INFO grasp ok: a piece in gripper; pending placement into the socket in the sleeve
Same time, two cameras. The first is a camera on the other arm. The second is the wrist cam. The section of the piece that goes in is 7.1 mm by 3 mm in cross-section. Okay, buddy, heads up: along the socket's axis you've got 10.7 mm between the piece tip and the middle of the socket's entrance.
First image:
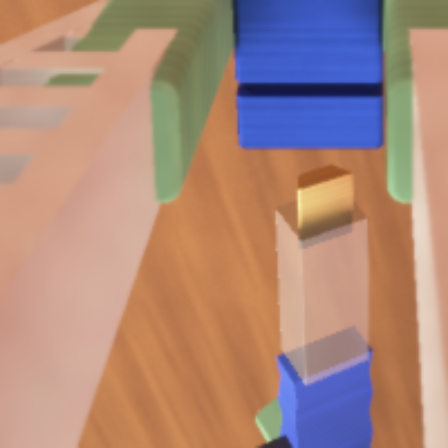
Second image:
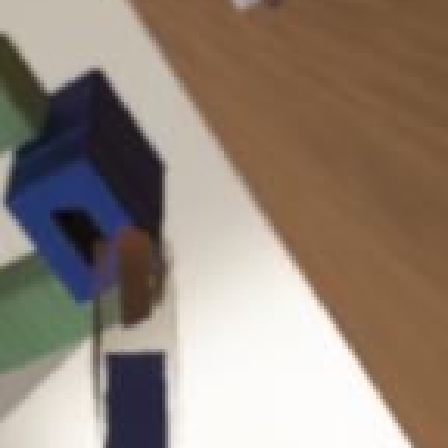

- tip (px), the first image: (320, 175)
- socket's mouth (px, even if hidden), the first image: (313, 124)
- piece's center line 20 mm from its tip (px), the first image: (323, 312)
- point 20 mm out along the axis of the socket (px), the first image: (317, 280)
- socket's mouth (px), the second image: (83, 233)
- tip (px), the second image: (135, 254)
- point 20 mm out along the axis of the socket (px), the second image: (71, 338)
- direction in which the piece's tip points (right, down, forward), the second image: [-0.05, -0.57, 0.82]
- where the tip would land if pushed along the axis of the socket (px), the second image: (138, 202)
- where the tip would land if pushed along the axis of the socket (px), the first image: (319, 93)

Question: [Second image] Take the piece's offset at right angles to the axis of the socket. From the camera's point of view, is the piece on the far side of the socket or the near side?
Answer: The near side

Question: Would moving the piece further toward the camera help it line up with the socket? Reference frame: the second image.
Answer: No

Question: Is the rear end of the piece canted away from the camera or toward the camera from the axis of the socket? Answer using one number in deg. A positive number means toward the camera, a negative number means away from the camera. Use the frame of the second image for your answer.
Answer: 2

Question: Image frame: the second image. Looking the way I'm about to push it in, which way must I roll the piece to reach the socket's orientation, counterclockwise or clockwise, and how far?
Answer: Counterclockwise, 29°.
